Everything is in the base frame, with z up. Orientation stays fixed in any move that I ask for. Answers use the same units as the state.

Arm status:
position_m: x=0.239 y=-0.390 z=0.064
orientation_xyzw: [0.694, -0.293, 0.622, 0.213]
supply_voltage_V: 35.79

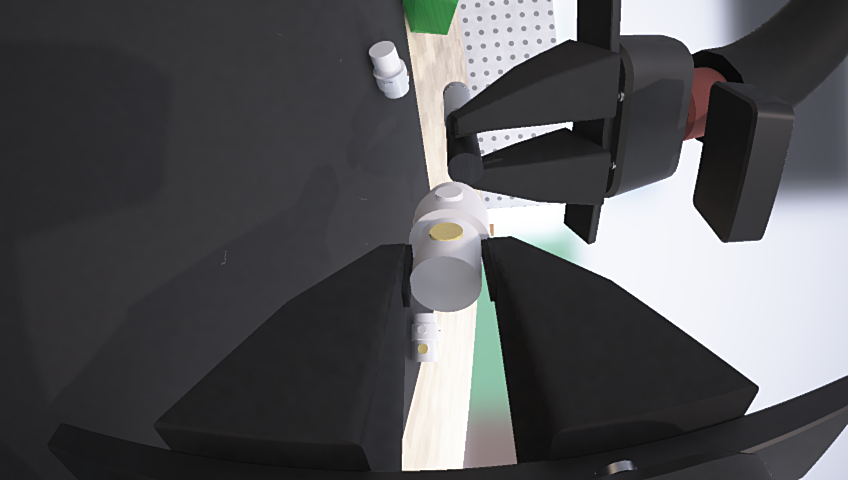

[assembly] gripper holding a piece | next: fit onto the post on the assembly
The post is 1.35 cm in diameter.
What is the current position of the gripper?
x=0.239 y=-0.390 z=0.064

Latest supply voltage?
35.79 V

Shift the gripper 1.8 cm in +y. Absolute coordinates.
x=0.239 y=-0.372 z=0.064
